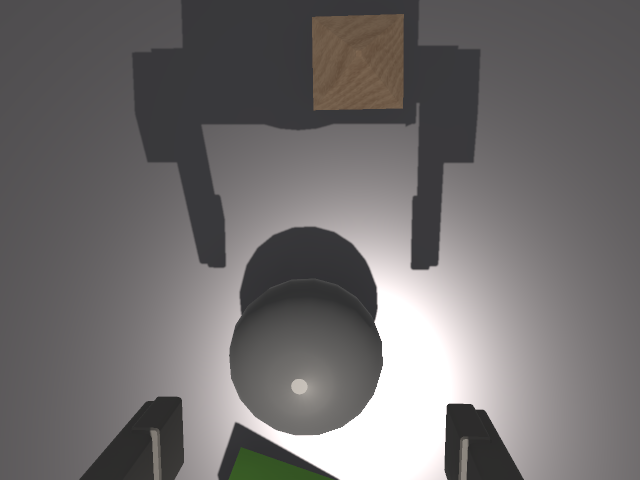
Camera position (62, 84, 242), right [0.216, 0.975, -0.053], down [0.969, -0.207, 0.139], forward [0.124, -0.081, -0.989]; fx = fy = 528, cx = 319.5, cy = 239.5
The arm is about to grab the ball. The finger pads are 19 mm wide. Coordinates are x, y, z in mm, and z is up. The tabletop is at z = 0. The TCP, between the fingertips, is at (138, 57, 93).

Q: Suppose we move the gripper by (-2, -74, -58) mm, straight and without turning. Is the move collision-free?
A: No
